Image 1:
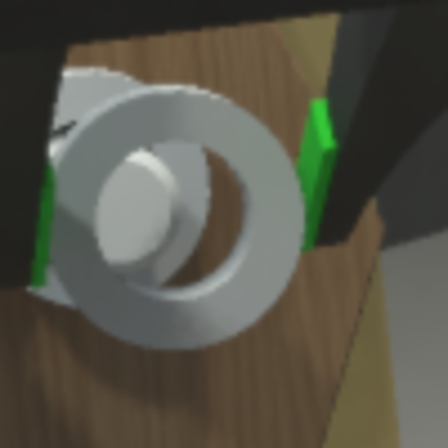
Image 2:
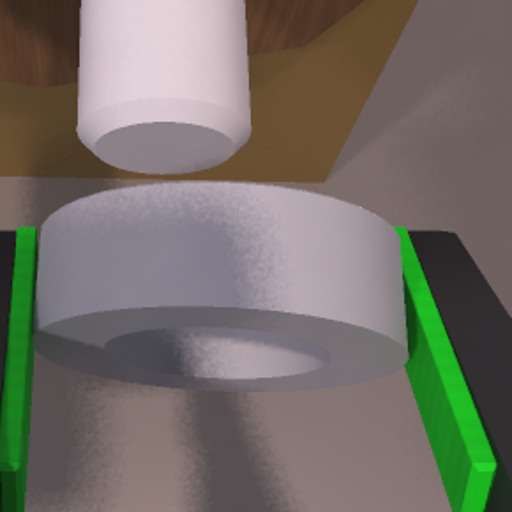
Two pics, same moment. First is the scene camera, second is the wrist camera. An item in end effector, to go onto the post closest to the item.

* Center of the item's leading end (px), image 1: (166, 212)
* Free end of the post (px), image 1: (120, 211)
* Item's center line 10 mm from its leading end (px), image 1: (173, 219)
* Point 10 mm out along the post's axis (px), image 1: (128, 217)
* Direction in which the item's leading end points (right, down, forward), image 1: [-0.12, -0.13, 0.98]
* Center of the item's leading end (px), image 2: (217, 242)
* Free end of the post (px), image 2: (164, 149)
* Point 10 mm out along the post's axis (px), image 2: (164, 232)
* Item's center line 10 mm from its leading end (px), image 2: (216, 333)
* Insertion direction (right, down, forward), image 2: [0.02, -0.88, 0.48]
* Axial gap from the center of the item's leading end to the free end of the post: 11.1 mm
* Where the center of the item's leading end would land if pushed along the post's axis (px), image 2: (214, 150)
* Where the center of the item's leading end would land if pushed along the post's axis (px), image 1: (156, 205)

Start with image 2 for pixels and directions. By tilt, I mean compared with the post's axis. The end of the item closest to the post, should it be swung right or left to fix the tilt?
It should be swung left.

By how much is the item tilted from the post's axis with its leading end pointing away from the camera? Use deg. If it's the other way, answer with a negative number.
0

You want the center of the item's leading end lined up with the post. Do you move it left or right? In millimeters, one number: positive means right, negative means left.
-5.8

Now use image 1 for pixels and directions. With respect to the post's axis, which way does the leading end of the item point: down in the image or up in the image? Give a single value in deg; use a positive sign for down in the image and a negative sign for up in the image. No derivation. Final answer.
0
